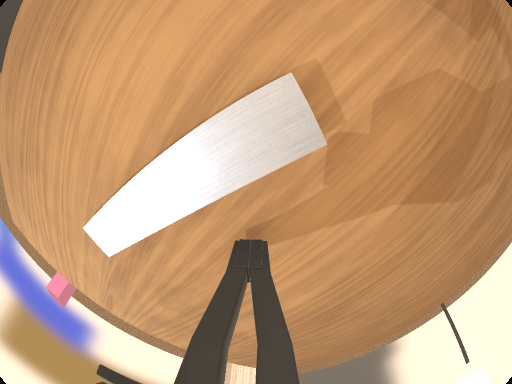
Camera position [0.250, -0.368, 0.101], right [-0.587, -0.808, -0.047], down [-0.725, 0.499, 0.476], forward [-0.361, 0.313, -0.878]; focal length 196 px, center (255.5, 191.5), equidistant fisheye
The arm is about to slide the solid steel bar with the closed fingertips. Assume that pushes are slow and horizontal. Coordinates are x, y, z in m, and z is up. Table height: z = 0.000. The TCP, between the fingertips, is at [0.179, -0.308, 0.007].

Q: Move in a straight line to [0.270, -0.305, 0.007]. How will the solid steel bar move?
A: It slides, and turns counterclockwise by about 30° (seen from above).

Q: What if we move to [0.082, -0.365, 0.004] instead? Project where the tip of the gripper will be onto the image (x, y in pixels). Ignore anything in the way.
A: [367, 277]
